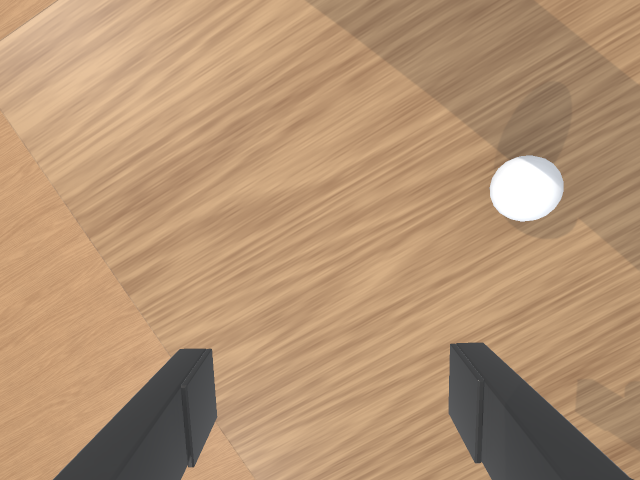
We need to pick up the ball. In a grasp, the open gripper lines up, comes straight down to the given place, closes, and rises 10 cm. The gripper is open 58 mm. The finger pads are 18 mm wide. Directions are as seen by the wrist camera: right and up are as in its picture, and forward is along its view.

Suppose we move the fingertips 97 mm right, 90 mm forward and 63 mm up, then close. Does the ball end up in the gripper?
Yes.

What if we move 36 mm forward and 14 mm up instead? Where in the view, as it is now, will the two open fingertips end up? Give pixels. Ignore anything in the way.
[243, 302] and [412, 298]

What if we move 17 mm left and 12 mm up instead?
[148, 334] and [381, 329]

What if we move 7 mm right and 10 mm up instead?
[244, 341] and [478, 336]

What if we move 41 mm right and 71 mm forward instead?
[354, 321] and [488, 318]

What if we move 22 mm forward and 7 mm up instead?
[235, 332] and [423, 328]

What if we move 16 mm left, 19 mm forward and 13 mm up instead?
[177, 315] and [371, 310]
